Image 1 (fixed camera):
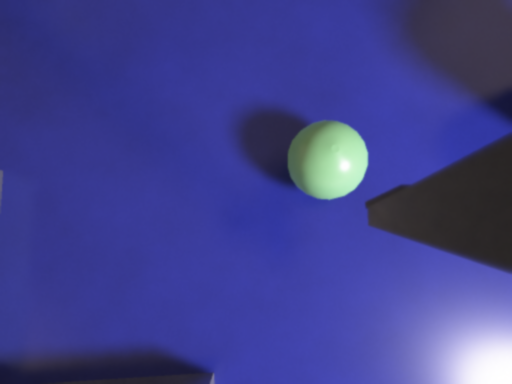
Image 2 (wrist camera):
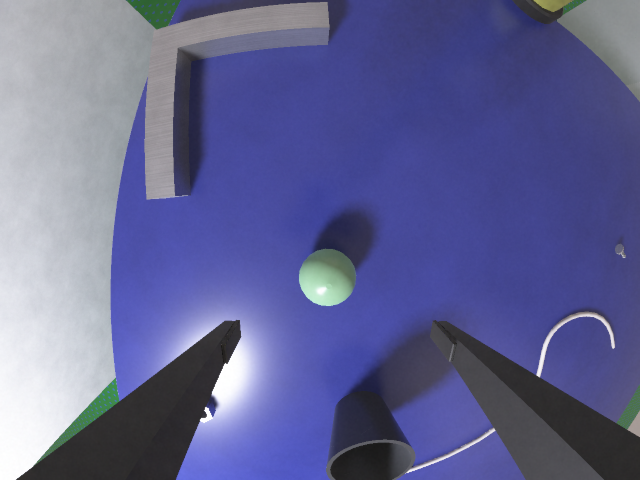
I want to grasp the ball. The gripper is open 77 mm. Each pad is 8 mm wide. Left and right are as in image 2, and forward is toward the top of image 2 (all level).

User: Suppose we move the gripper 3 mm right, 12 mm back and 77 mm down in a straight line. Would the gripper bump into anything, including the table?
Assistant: No.
